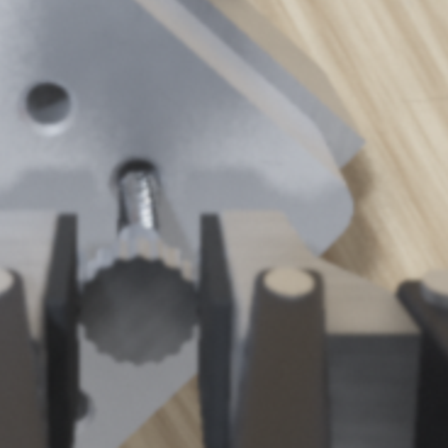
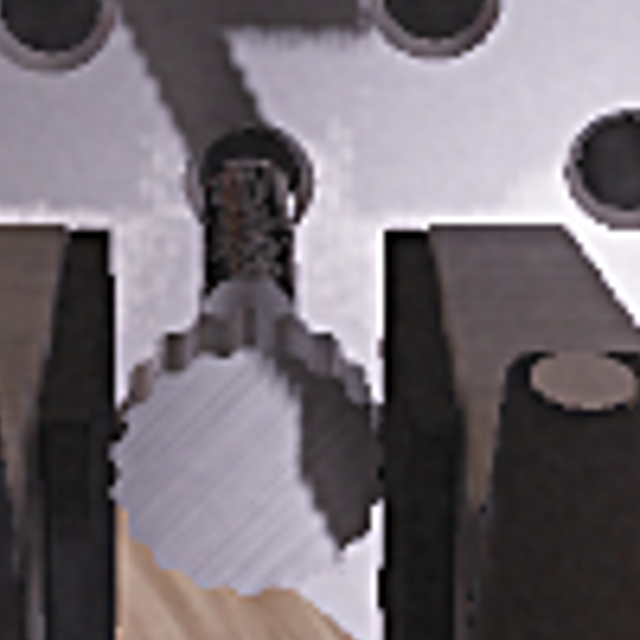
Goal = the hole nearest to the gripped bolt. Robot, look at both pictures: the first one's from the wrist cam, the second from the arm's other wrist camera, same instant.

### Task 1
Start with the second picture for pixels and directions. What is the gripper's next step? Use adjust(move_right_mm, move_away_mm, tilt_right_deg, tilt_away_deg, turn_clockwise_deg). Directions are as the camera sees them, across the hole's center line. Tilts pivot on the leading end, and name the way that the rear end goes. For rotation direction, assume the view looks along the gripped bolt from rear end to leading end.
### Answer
adjust(0.0, 0.0, -1, 0, 0)
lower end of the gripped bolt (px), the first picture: (138, 189)
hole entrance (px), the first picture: (138, 183)
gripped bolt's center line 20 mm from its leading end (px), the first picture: (138, 261)
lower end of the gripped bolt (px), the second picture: (248, 197)
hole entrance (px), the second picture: (249, 182)
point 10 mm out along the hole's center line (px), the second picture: (246, 256)
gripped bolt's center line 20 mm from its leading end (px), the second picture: (248, 360)
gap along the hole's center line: 2.0 mm
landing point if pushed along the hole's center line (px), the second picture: (249, 183)
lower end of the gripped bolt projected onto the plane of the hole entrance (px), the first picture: (138, 182)
